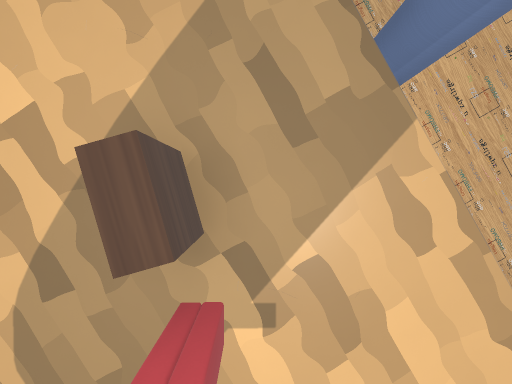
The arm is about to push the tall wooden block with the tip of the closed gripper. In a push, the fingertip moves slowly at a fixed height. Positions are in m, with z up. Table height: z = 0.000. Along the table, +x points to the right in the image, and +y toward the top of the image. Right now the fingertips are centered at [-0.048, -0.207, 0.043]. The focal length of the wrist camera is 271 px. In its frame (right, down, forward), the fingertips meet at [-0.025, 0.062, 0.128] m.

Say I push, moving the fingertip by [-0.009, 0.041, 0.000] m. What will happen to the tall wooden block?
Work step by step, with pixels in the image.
The push goes from [202, 323] to [183, 236].
In the image, it goes mostly up.
The center of mass is at [154, 200]. Projected to the push's height, it's at [146, 201].
The push's line passes right of the center of mass.
Pushing up, right of the center of mass, turns it counterclockwise.
Answer: It slides, and turns counterclockwise by about 10° (seen from above).
